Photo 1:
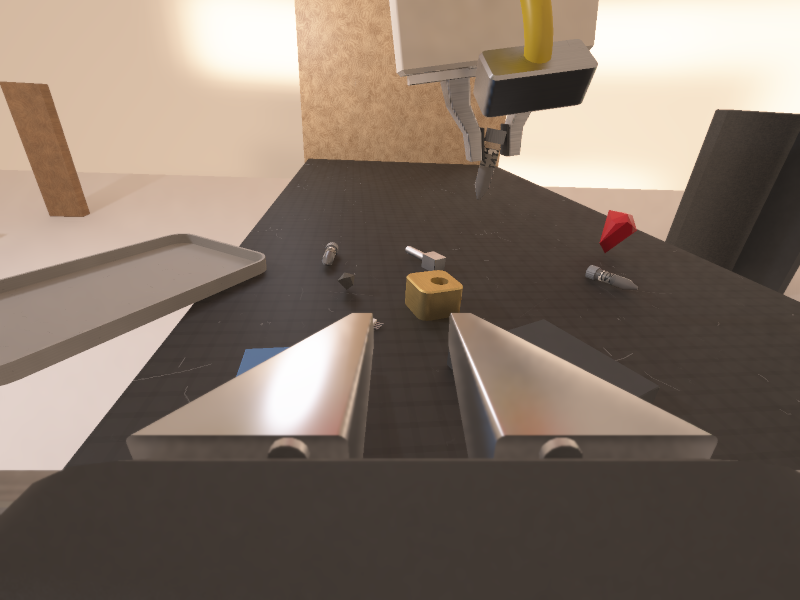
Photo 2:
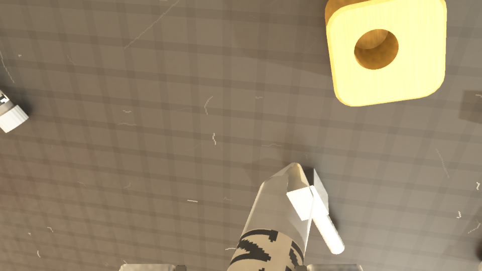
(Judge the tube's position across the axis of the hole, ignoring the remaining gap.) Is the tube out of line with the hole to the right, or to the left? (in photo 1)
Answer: right
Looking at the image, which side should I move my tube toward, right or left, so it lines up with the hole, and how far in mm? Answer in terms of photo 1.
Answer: Left, 23 mm
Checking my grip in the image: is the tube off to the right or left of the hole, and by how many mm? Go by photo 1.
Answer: Right, 23 mm
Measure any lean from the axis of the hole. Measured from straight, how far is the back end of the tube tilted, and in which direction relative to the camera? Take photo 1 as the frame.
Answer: 2.4°, away from the camera
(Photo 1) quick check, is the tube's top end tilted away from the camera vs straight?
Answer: yes
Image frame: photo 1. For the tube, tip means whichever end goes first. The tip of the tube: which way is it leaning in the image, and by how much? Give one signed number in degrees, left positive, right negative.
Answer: 7.1°
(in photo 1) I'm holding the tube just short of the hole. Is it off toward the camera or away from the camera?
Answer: It's off away from the camera.
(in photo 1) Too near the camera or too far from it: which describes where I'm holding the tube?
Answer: Too far from it.
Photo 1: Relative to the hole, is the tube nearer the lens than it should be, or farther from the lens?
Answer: Farther
